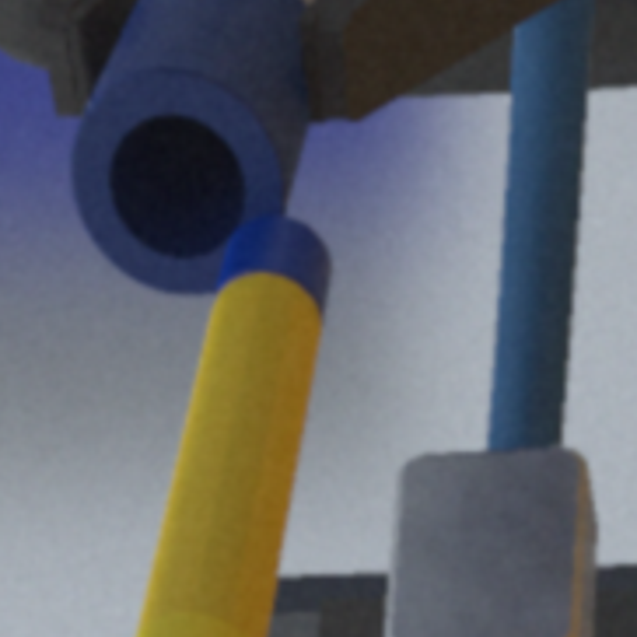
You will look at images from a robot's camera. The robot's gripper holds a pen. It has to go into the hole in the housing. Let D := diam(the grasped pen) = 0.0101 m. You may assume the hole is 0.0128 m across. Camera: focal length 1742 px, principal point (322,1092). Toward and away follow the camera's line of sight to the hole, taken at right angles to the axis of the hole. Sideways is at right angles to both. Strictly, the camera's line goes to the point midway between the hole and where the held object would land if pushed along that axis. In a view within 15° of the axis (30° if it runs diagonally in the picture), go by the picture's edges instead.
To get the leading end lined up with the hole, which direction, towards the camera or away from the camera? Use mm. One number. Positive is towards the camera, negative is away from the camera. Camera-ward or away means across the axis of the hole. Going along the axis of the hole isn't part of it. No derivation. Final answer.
2.1
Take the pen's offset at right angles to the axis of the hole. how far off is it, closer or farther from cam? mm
farther, 2.1 mm
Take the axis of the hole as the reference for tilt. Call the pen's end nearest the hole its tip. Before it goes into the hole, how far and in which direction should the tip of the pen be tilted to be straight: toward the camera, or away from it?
9° away from the camera
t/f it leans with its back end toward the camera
false
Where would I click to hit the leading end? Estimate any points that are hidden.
(280,259)
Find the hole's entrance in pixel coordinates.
(177,188)
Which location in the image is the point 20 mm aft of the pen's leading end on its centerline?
(251,396)
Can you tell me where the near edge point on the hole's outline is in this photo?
(197,119)
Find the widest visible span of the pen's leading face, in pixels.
88
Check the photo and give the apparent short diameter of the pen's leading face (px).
78
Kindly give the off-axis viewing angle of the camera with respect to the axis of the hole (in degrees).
24
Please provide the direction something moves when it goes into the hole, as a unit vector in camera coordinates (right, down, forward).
[0.10, -0.75, 0.65]
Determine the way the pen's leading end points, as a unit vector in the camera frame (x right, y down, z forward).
[0.11, -0.85, 0.52]
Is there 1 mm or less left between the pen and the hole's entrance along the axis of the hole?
yes
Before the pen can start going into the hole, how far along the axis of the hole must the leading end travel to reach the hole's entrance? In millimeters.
0.8 mm
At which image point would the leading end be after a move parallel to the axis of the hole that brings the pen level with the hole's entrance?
(281,255)
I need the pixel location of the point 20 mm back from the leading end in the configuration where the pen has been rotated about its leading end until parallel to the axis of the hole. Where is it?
(252,362)
